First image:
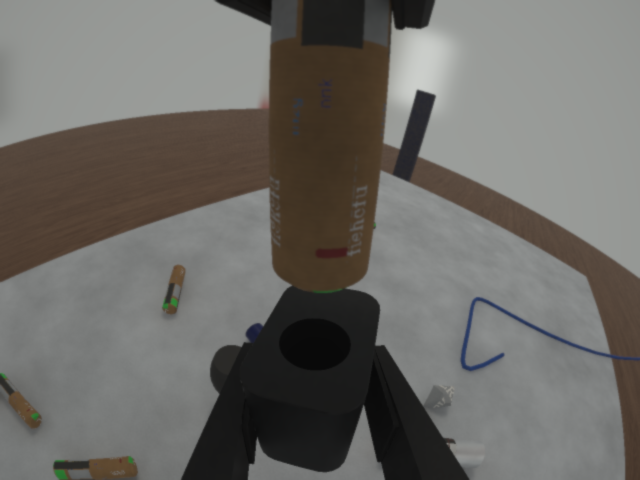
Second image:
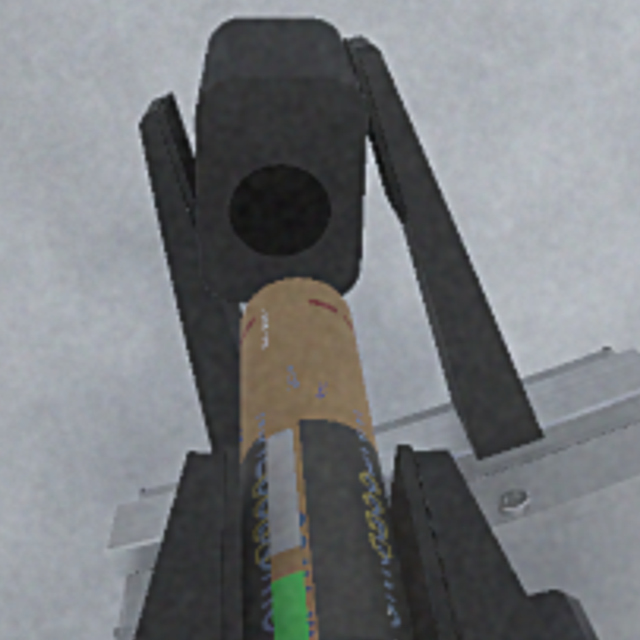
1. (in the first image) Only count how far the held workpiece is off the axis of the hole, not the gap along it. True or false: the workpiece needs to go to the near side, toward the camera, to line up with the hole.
False
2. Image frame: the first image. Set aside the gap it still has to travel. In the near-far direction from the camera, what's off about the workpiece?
It's too near the camera.
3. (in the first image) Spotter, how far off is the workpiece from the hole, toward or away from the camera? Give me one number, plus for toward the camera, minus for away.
+4.4 mm
